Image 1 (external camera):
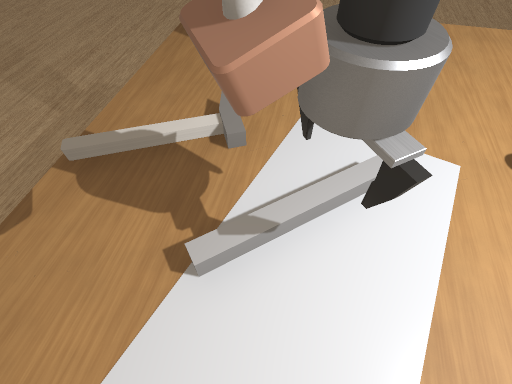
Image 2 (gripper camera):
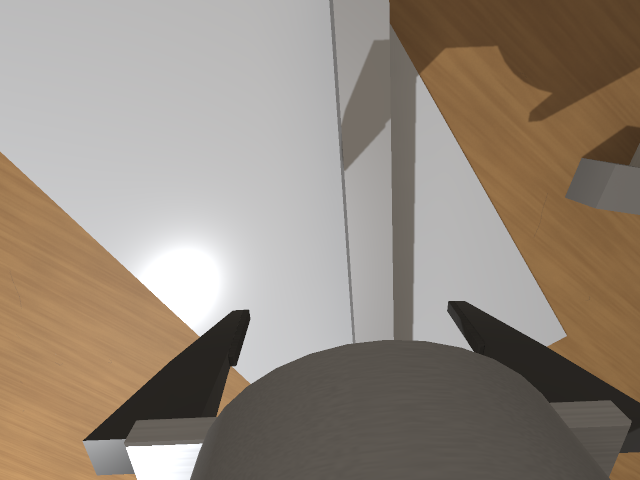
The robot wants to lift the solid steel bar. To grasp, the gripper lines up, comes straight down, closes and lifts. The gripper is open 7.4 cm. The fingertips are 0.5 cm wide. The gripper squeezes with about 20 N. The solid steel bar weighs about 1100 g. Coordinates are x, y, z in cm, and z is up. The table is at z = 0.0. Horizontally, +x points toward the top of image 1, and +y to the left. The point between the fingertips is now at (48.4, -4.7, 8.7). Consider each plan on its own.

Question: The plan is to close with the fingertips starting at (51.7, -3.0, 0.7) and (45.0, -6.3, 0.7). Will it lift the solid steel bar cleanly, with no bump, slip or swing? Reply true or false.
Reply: true

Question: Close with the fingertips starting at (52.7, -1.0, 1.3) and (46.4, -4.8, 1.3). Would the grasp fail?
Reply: No

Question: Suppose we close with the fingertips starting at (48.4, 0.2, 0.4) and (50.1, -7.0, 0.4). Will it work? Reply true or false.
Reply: false

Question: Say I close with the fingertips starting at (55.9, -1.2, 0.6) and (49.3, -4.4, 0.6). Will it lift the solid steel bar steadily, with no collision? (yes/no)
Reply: no

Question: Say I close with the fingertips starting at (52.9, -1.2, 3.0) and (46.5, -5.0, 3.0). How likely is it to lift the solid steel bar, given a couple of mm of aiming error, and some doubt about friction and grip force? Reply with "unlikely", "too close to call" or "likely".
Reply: unlikely
